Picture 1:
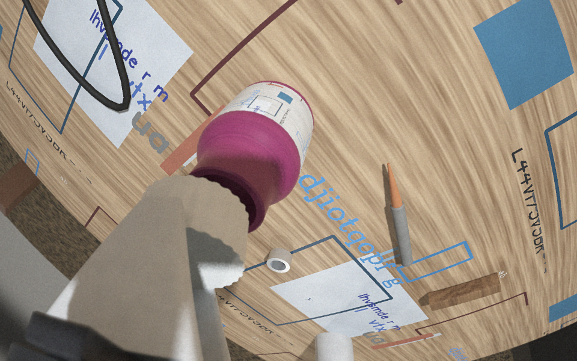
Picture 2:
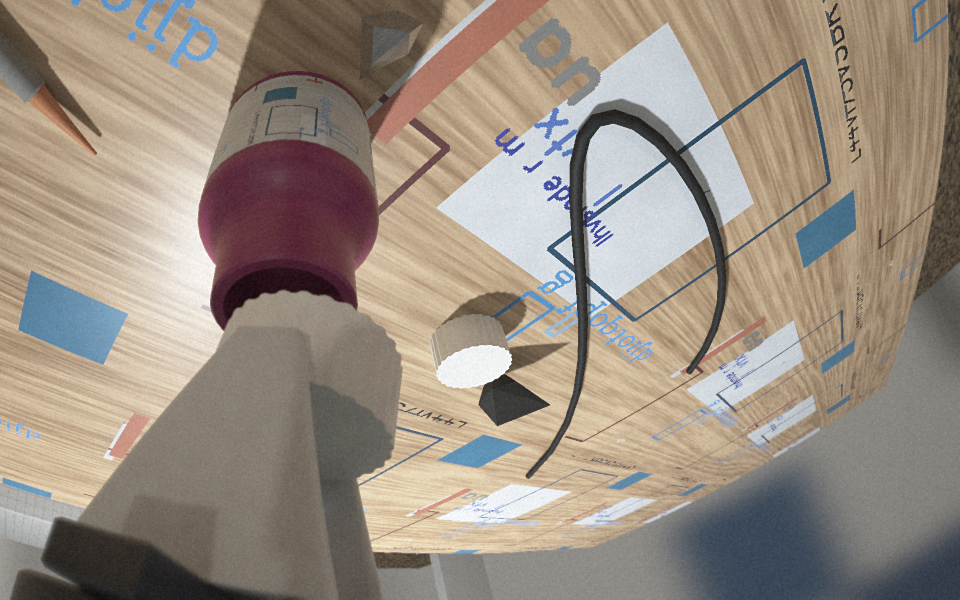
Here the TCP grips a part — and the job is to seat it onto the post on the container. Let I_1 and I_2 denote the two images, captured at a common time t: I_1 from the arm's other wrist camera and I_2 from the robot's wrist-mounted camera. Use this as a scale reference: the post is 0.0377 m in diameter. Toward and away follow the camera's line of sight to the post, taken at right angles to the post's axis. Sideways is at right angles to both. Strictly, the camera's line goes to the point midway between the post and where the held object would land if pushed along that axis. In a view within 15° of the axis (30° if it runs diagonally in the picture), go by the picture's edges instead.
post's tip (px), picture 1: (221, 204)
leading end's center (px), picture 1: (194, 215)
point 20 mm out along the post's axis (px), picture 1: (202, 238)
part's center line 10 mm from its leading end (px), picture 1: (188, 236)
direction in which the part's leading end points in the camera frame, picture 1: [-0.01, -0.69, 0.72]
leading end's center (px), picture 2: (312, 358)
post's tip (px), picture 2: (283, 311)
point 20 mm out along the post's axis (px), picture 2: (282, 380)
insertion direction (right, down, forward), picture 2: [-0.23, -0.75, 0.62]
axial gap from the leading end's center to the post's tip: 12.7 mm
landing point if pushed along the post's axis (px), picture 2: (311, 316)
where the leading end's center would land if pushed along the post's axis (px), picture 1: (207, 195)
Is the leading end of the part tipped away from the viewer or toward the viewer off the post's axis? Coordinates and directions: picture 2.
away
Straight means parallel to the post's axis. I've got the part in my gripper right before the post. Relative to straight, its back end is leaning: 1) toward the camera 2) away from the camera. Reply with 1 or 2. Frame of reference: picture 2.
1
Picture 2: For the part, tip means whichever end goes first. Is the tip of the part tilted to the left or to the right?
The tip is tilted to the right.
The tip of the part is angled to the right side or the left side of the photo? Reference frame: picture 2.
It is angled to the right side.
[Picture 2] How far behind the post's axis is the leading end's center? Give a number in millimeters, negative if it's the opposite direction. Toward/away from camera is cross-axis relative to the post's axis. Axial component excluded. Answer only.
+1.9
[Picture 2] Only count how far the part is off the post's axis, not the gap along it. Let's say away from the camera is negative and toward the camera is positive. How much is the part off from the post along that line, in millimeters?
-1.9 mm
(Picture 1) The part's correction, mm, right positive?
7.2 mm
